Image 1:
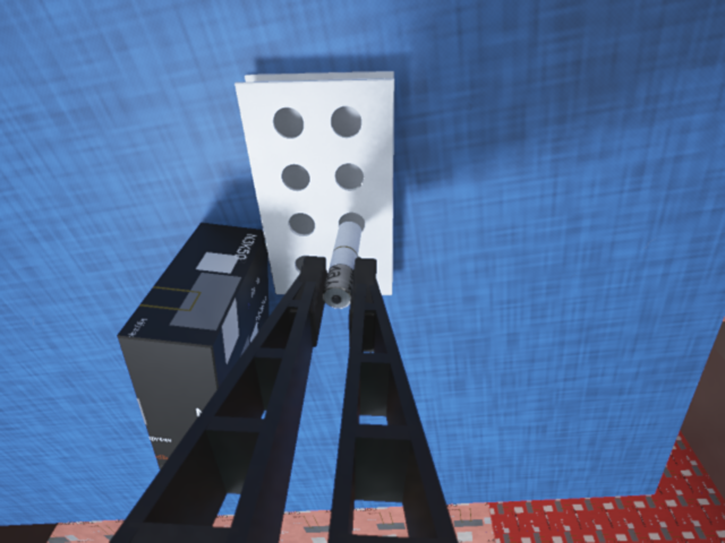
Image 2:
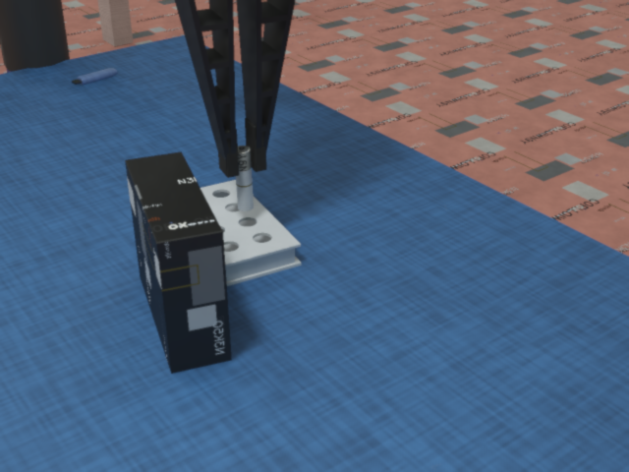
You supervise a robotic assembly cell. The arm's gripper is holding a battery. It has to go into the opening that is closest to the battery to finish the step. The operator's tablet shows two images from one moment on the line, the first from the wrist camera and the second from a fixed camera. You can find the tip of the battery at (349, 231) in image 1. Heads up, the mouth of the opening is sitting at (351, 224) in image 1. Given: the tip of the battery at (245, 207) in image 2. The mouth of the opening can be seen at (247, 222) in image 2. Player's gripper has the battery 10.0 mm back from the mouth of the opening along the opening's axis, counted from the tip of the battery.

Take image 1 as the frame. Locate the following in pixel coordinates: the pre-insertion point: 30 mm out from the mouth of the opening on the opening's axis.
(346, 261)
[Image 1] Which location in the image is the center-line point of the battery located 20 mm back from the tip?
(344, 258)
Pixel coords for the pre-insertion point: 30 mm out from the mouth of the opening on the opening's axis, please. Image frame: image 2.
(245, 182)
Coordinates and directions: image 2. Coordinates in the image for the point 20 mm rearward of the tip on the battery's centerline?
(243, 181)
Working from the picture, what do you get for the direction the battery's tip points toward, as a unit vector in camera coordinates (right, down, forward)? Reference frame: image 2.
[0.01, 0.83, 0.56]
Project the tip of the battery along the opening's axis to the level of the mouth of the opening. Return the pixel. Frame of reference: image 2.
(246, 220)
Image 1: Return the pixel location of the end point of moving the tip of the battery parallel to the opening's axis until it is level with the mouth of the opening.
(351, 220)
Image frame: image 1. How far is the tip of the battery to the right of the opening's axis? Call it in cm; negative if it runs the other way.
0.0
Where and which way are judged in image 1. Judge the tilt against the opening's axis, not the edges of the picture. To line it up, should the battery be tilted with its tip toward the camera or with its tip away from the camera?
Tilt it 3° with its tip away from the camera.
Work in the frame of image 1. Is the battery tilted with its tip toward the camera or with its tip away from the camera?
It's tilted 3° with its tip toward the camera.
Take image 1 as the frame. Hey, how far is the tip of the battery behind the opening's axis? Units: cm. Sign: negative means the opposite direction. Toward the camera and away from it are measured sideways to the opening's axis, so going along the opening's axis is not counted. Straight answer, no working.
-0.2
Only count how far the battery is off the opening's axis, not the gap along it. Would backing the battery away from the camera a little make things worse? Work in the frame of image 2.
Yes
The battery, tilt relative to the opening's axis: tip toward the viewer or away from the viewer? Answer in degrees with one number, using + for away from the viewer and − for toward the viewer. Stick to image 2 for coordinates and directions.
3
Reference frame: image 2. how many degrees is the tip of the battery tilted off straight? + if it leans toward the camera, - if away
-3°
